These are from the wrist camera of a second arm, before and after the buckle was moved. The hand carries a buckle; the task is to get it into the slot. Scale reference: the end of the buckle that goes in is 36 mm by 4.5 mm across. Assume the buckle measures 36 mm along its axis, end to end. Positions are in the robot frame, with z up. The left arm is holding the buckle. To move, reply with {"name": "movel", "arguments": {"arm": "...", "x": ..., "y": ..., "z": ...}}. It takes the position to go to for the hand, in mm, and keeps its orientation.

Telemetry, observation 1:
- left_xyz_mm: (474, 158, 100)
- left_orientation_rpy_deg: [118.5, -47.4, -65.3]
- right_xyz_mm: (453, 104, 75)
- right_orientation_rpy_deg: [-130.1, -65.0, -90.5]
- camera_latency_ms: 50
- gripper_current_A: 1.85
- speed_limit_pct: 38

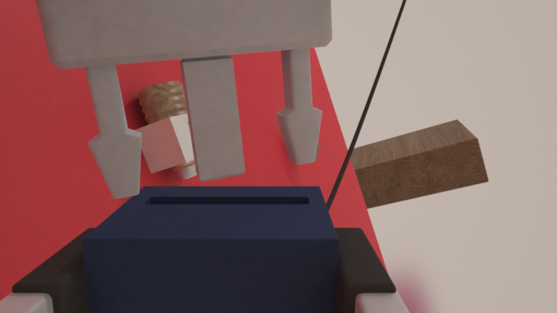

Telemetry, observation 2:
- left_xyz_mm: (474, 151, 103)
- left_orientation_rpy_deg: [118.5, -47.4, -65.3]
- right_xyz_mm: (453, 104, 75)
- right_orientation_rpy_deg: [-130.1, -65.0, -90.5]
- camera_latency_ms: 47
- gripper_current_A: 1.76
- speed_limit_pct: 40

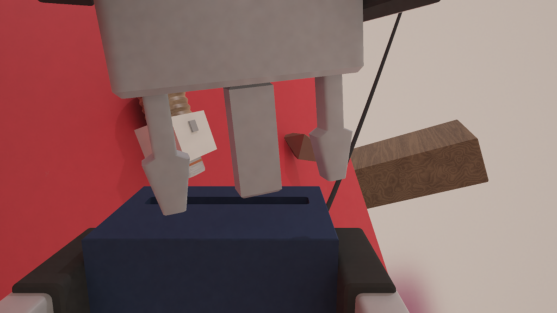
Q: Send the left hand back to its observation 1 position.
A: {"name": "movel", "arguments": {"arm": "left", "x": 474, "y": 158, "z": 100}}
